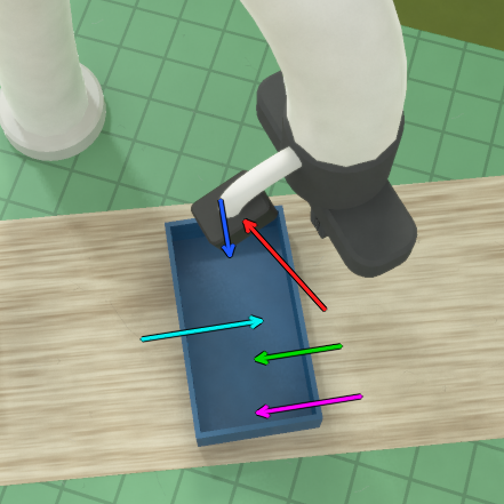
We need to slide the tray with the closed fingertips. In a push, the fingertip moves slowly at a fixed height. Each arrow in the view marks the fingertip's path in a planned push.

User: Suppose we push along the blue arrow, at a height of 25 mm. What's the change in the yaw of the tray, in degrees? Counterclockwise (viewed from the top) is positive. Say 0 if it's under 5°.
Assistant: 0
